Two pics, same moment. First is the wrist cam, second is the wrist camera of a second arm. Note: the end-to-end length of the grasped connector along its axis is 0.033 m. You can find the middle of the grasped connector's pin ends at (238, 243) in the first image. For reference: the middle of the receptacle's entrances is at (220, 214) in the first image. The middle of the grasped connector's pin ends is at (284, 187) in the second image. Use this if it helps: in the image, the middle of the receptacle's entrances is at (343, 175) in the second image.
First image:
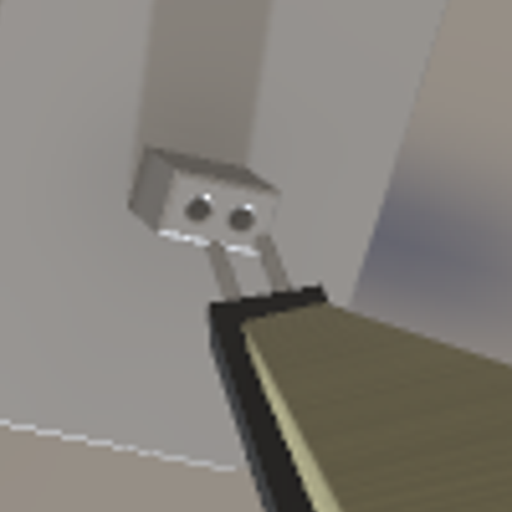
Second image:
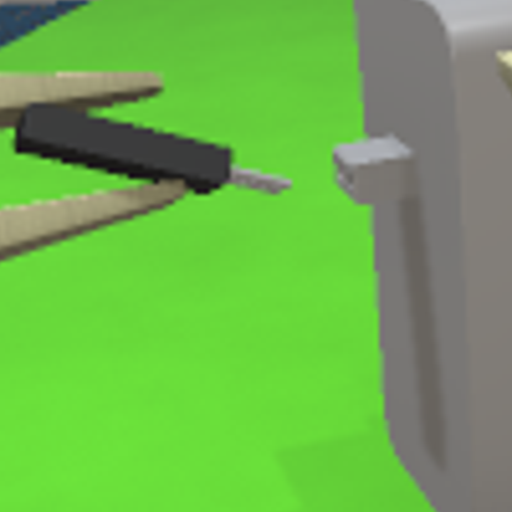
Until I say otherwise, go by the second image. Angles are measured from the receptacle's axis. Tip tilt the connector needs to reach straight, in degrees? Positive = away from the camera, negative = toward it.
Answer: -6°

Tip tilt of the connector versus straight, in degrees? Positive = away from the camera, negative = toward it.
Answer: +6°

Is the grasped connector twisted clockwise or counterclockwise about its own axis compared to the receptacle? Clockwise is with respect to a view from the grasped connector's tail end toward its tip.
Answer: counterclockwise

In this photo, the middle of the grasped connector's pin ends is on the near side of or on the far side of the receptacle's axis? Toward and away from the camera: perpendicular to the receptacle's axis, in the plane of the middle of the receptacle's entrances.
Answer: near side

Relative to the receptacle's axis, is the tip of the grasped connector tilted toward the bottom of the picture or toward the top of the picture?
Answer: down
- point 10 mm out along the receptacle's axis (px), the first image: (267, 250)
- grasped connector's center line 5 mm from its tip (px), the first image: (254, 286)
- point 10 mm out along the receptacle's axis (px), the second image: (266, 189)
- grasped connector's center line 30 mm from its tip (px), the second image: (46, 132)
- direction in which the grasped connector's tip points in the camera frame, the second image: [0.96, 0.22, 0.19]
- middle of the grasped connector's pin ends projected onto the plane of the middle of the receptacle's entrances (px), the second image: (347, 176)
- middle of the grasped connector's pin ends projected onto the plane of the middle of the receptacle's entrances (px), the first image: (202, 214)

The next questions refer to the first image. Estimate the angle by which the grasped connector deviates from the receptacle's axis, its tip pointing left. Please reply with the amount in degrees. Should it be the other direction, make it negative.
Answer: -4
